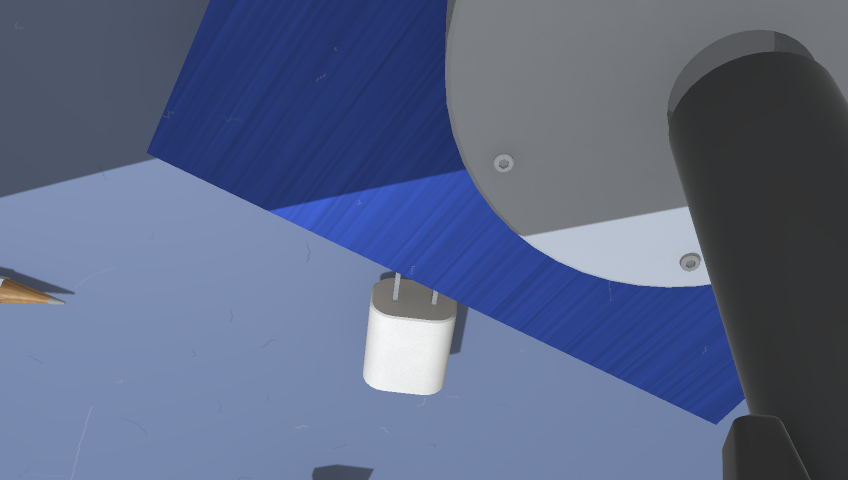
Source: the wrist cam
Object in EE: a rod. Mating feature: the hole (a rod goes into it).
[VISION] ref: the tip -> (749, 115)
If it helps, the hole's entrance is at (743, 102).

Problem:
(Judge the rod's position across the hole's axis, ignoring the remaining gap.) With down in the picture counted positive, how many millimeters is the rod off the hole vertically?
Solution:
-3.3 mm
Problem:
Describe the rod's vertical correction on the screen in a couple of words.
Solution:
Move it down
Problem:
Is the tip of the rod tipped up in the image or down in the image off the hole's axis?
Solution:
up
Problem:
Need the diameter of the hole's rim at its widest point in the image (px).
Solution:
162
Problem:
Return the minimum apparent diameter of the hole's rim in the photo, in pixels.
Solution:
129
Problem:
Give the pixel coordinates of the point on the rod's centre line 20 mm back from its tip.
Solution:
(782, 192)
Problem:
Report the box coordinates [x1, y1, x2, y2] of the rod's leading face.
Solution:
[678, 56, 822, 168]
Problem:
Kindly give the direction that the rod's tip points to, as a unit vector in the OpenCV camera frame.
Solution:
[0.03, -0.70, 0.71]
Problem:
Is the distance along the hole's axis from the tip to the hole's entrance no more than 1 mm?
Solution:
no
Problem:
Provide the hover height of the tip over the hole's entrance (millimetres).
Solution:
13.2
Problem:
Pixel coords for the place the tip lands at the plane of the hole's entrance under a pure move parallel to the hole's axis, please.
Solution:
(727, 86)
